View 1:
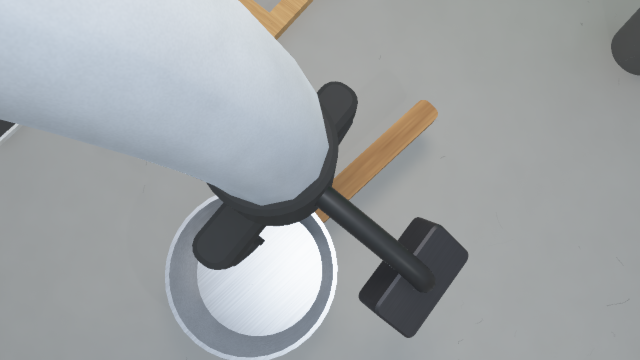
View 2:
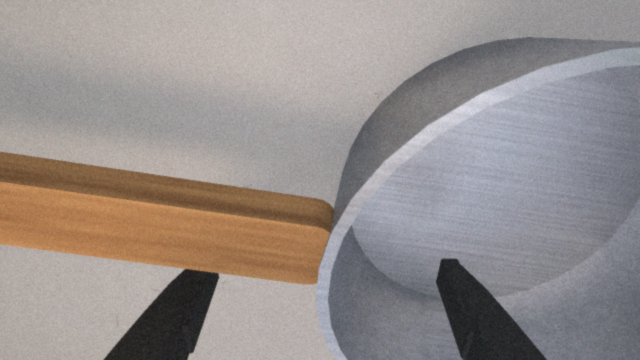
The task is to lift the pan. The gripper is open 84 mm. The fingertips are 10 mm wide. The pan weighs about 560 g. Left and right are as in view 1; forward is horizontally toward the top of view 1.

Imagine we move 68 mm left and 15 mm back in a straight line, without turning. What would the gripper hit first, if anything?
The pan
